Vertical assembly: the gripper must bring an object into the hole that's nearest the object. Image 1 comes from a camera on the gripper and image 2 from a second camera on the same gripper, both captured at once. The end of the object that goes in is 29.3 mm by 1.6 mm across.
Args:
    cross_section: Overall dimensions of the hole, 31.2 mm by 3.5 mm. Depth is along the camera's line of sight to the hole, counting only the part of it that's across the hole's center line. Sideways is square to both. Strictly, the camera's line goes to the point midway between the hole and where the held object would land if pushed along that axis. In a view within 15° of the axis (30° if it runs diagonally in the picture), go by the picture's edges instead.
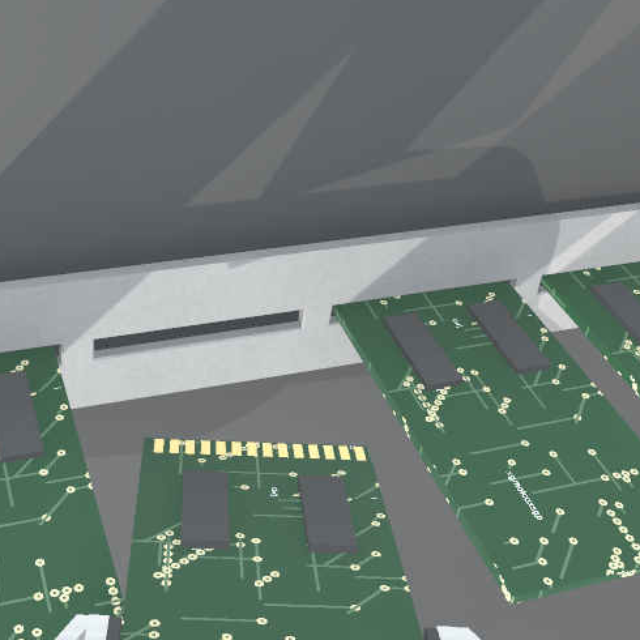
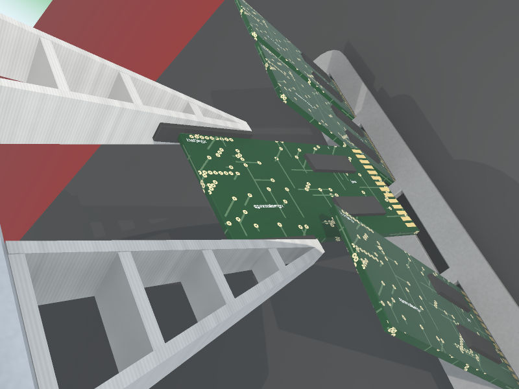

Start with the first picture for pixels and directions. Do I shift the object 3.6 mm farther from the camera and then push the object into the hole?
No. That move goes the wrong way. Swing the object's rear end 9.3° right and 22.9° farther from the camera, pivoting on its tip. Shift the object 3.6 mm closer to the camera. Then guide it straight in.
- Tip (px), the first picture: (256, 446)
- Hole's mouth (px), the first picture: (201, 334)
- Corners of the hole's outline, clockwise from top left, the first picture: (94, 340), (304, 310), (302, 328), (94, 359)
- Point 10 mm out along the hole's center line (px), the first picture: (222, 380)
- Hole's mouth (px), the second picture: (418, 229)
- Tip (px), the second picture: (386, 189)
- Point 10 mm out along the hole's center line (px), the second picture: (399, 215)
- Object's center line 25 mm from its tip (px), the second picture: (321, 188)
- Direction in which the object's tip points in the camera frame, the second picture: [0.77, 0.00, 0.64]
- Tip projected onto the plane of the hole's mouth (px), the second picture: (424, 218)
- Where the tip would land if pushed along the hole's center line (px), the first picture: (212, 349)
